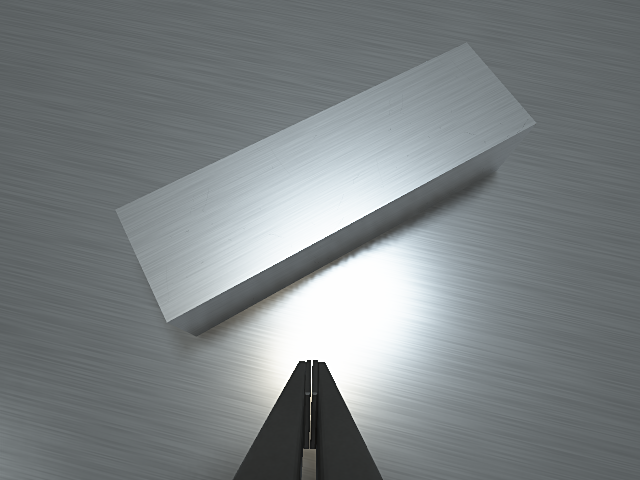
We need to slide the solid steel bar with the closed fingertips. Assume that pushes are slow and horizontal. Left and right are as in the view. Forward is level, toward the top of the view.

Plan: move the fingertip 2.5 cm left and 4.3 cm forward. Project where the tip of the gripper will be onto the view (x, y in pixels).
[239, 253]

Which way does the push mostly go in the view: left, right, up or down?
up

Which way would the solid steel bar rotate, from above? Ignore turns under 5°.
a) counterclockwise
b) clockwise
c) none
b

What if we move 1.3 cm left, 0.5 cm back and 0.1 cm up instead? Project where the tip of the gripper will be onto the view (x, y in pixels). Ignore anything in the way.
[270, 402]

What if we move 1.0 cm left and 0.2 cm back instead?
[278, 392]

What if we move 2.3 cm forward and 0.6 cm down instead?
[311, 315]

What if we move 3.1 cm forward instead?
[312, 287]

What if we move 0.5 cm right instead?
[328, 383]
